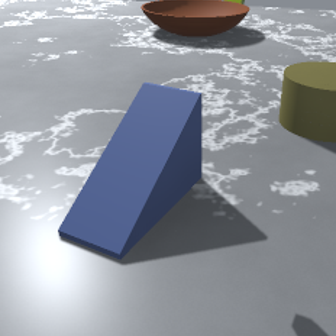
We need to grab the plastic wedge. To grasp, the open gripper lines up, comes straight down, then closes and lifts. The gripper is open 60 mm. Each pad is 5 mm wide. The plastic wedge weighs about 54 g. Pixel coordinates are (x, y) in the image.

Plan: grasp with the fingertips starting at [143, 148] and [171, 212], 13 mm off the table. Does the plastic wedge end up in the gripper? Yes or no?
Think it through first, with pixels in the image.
Way in: a finger hits the plastic wedge at [142, 84].
Answer: No
